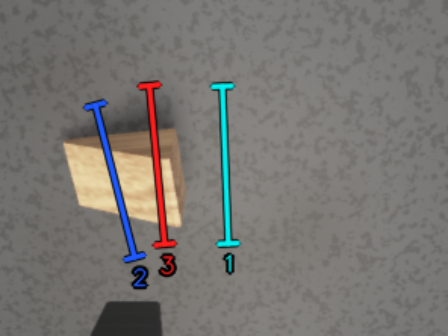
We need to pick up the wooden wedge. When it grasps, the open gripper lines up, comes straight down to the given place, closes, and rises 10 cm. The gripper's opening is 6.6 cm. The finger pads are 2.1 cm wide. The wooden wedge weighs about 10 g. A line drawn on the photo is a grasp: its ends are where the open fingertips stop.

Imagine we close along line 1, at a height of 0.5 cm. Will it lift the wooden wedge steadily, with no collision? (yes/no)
no
